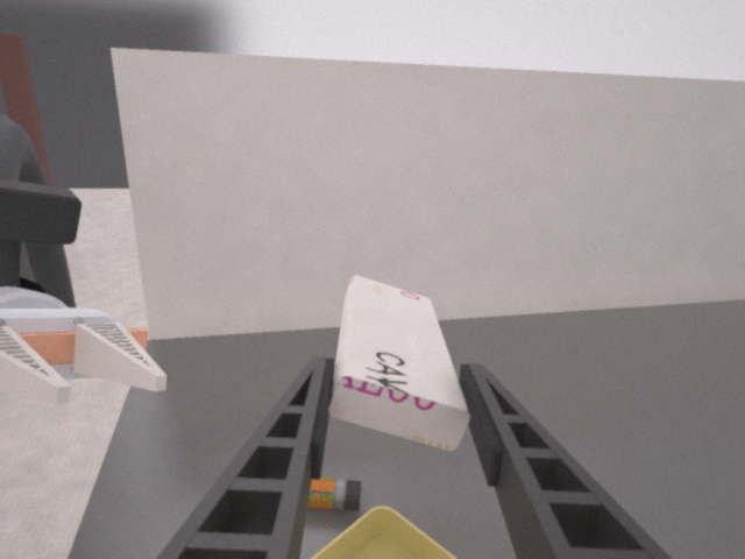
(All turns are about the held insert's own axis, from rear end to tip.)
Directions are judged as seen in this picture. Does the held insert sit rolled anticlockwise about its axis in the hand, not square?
no
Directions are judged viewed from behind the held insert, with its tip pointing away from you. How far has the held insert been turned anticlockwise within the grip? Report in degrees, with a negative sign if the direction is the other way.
-16
